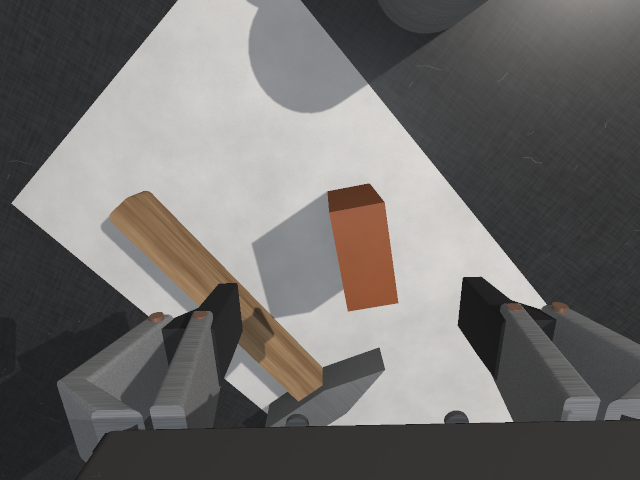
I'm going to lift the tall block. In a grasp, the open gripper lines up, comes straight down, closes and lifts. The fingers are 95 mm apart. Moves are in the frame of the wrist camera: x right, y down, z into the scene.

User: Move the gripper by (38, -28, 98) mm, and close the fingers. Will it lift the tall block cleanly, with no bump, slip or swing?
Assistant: Yes.

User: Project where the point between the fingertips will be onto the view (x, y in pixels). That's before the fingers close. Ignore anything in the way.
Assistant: (391, 240)
